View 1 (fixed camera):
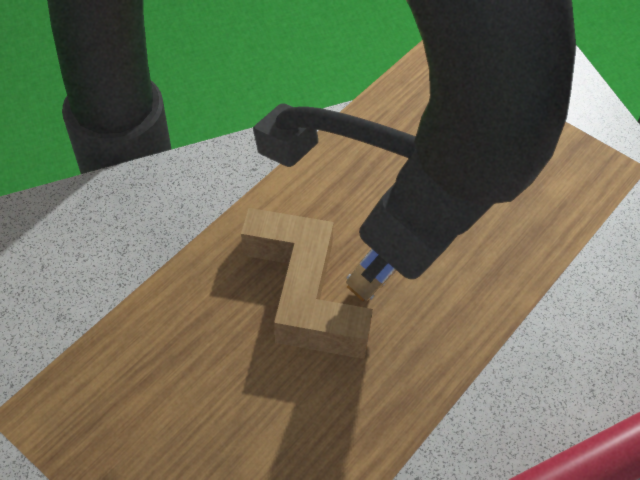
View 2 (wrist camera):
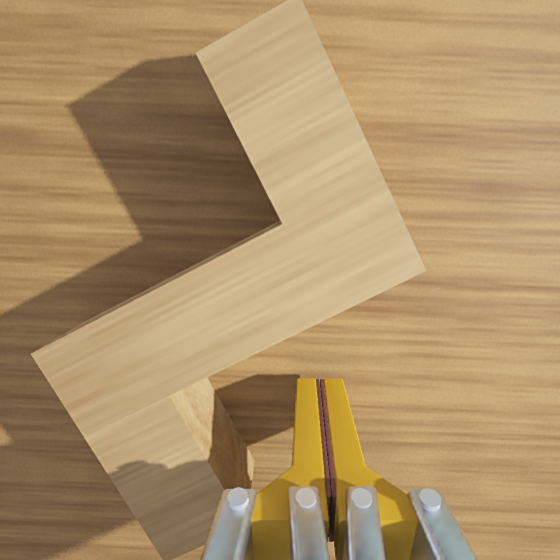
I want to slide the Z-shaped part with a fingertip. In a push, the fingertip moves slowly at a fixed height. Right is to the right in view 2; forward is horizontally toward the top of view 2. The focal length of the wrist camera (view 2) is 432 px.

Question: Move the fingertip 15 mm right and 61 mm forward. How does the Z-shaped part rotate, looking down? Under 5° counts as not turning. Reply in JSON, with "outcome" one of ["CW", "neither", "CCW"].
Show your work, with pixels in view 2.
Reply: The push goes from (318, 400) to (374, 209).
In view 2, it goes mostly up.
The center of mass is at (231, 299). Projected to the push's height, it's at (234, 293).
The push's line passes right of the center of mass.
Pushing up, right of the center of mass, turns it counterclockwise.
Answer: {"outcome": "CCW"}
